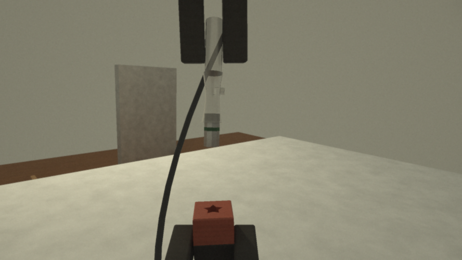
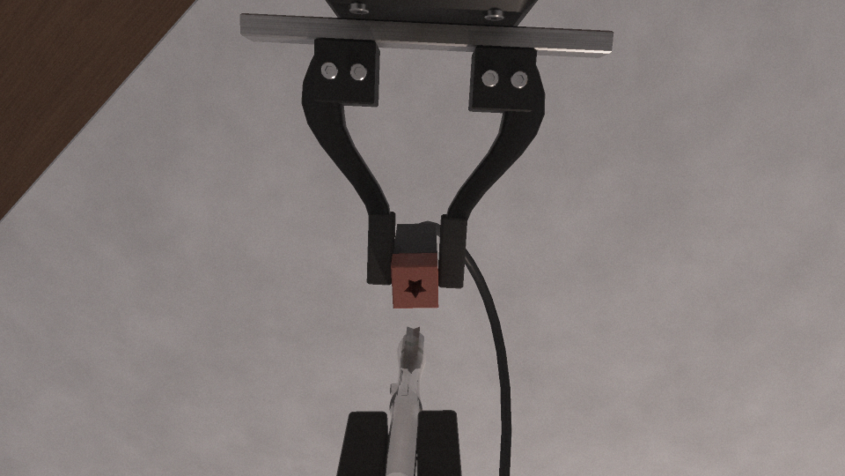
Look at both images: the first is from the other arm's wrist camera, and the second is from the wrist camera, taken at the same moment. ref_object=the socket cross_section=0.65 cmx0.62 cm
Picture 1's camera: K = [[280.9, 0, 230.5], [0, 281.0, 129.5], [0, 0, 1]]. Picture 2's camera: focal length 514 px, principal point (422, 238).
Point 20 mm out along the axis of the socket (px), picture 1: (211, 153)
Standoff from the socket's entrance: 22 mm
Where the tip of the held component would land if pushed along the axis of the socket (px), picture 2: (415, 292)
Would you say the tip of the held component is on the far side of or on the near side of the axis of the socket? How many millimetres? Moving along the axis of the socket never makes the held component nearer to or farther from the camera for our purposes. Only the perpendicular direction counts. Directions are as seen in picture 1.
2 mm to the far side
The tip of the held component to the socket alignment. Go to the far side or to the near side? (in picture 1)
Near side
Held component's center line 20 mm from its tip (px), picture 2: (407, 393)
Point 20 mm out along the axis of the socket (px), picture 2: (413, 323)
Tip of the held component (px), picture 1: (211, 146)
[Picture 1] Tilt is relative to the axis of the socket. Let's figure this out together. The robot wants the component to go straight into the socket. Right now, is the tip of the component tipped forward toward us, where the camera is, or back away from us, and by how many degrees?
Forward toward us, 8 degrees.
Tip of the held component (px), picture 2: (413, 333)
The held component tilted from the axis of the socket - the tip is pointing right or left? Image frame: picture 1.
Left
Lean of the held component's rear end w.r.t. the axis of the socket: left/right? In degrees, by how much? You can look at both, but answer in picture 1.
3° right
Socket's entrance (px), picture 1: (213, 209)
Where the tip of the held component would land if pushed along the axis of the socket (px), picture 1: (213, 207)
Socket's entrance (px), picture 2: (415, 287)
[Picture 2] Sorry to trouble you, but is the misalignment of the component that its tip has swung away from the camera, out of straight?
No
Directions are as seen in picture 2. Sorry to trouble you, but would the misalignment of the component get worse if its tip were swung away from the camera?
No
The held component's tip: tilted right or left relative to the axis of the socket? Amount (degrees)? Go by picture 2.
2° right
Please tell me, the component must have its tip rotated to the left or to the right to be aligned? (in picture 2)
To the left.
